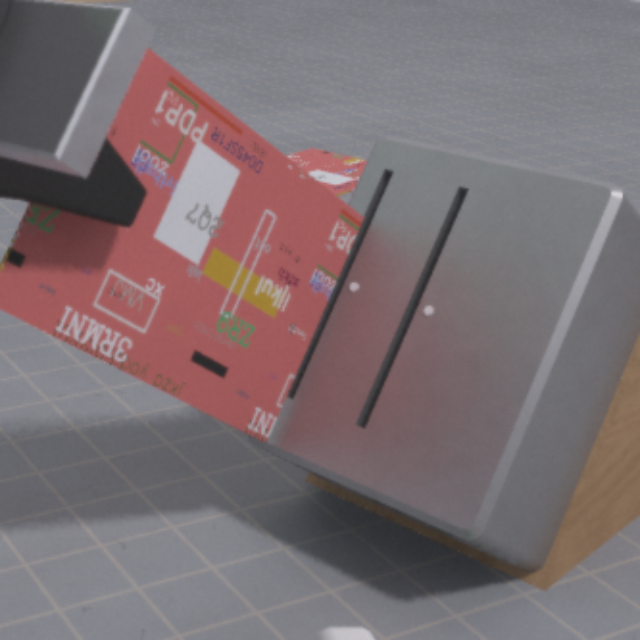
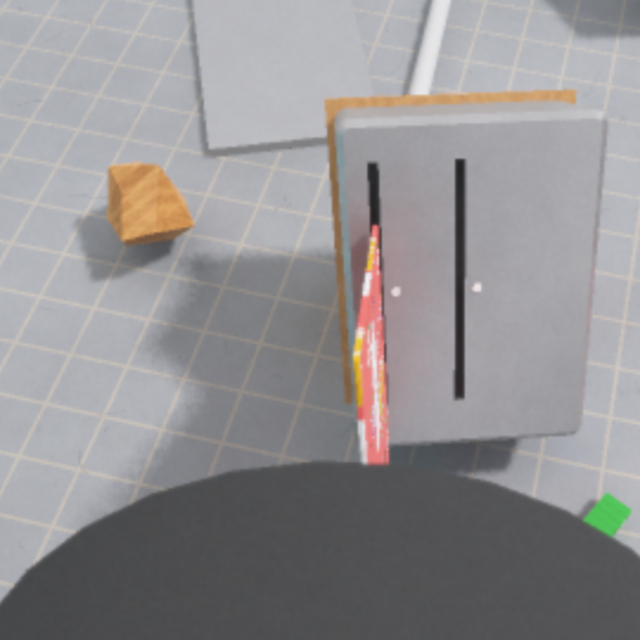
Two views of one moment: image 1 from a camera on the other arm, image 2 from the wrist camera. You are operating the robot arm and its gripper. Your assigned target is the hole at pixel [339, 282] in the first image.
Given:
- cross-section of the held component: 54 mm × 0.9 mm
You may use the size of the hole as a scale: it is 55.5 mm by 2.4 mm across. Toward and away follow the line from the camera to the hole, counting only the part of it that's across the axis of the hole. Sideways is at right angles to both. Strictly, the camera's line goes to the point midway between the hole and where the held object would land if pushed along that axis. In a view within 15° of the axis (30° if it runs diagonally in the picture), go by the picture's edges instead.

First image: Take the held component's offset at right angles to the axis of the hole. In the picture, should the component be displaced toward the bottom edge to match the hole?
No

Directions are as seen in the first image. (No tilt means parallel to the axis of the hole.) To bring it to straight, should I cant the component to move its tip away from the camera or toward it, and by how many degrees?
Tip away from the camera, 4°
